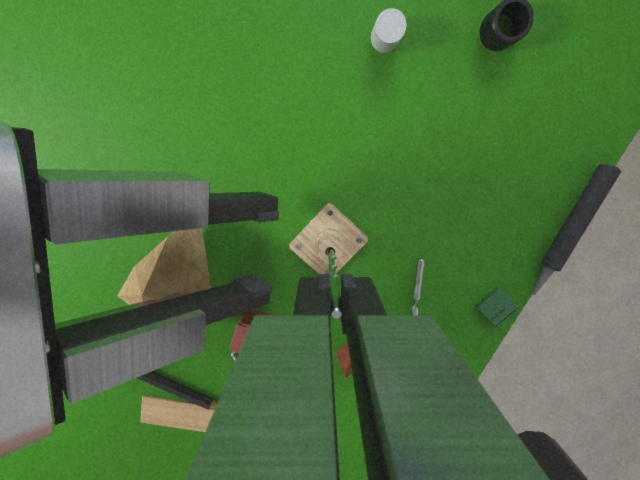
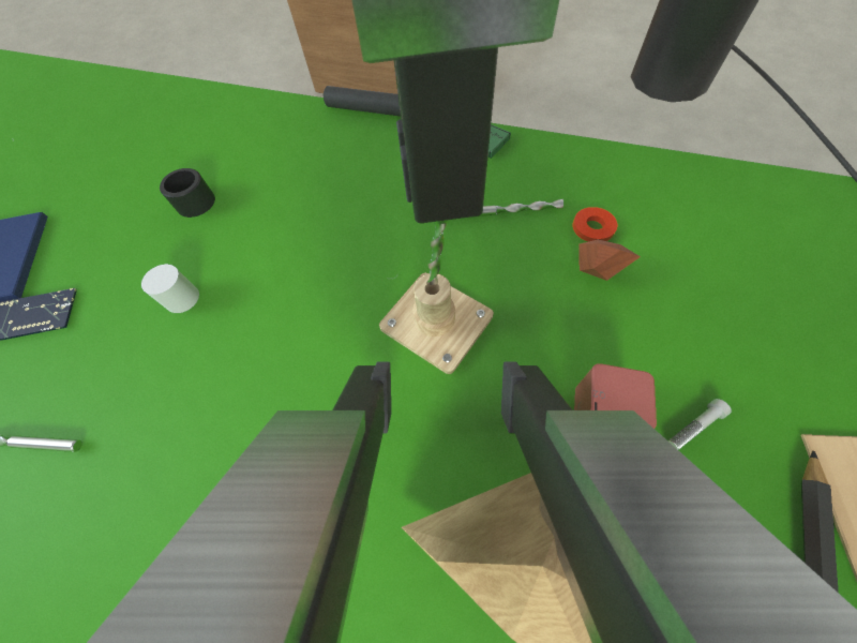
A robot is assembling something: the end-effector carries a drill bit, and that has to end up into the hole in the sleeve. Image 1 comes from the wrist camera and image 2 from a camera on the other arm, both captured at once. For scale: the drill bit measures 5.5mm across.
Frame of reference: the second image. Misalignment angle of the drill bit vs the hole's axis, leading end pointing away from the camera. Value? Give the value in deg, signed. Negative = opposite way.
0

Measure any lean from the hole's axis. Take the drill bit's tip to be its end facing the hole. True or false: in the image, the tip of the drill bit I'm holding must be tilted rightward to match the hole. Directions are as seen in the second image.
True

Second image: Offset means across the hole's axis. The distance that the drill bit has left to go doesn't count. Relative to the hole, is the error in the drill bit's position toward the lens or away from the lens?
Away from the lens

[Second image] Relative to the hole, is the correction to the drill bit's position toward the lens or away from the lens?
Toward the lens
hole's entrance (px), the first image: (330, 251)
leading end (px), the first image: (332, 253)
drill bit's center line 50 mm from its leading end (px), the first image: (334, 290)
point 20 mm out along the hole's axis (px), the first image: (331, 260)
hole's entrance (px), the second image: (432, 288)
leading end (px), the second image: (432, 282)
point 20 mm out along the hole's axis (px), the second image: (430, 261)
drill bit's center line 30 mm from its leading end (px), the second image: (437, 237)
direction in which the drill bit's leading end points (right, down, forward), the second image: [-0.06, 0.48, 0.88]
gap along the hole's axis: 3 mm
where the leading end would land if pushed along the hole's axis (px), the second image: (432, 286)
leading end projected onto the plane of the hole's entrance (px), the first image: (331, 252)

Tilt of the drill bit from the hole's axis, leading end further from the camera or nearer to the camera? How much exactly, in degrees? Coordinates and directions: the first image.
nearer, 6°
